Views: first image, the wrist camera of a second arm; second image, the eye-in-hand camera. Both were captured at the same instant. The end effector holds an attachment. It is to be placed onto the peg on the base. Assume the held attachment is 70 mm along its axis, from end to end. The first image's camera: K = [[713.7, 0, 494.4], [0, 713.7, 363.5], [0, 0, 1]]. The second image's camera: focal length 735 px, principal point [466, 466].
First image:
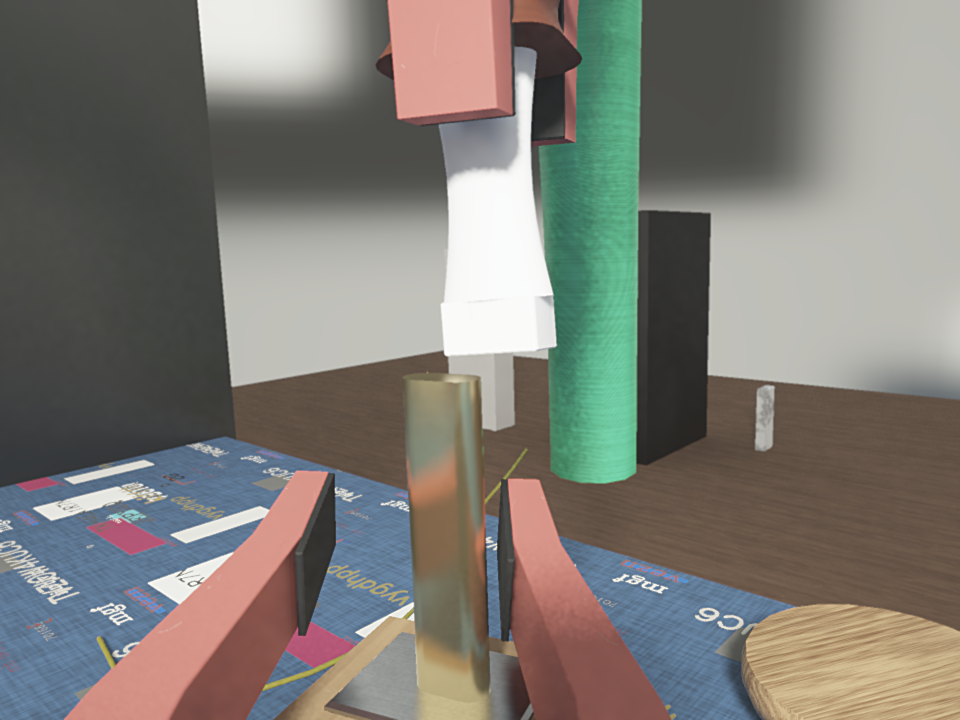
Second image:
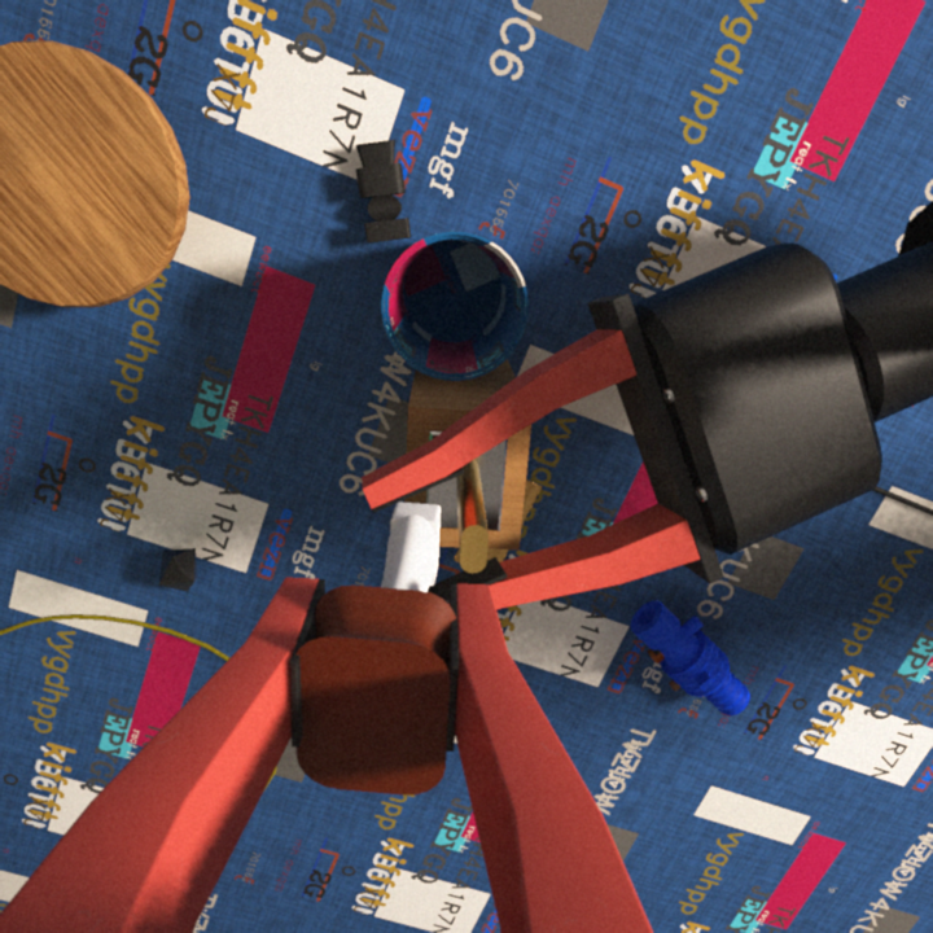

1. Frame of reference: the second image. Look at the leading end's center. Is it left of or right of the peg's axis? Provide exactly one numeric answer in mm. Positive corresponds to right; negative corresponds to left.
-15.3

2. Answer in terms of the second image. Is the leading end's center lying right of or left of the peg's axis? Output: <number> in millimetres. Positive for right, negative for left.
-15.3

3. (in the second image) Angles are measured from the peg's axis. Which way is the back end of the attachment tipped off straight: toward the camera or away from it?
The back end is tipped away from the camera.

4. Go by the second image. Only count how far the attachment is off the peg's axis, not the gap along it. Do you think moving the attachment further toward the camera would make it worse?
Yes

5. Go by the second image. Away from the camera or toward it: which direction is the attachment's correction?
Away from the camera.

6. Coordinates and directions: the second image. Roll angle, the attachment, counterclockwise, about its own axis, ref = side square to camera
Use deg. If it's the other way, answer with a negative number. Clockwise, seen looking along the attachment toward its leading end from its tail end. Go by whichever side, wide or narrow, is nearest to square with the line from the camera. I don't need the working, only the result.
+11

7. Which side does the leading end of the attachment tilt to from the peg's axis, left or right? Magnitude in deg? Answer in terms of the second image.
5° right

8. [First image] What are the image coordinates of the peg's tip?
[441, 377]

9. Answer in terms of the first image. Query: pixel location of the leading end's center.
[501, 351]

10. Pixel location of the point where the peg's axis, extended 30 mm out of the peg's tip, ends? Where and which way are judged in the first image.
[434, 200]

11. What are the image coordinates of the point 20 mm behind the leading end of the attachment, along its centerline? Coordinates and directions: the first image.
[493, 246]

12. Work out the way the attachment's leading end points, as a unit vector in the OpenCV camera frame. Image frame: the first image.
[0.07, 1.00, 0.05]

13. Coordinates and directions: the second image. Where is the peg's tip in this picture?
[474, 549]

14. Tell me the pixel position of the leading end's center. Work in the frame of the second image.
[417, 534]

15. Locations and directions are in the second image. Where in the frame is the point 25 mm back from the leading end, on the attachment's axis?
[404, 584]

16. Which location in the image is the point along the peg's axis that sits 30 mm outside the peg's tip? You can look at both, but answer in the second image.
[479, 603]

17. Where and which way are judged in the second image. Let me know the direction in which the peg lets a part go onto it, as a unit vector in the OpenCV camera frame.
[-0.03, -0.32, 0.95]

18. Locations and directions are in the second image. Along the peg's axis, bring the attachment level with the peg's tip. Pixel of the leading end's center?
[417, 530]

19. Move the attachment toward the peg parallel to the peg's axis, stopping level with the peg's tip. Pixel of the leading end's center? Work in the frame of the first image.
[501, 364]
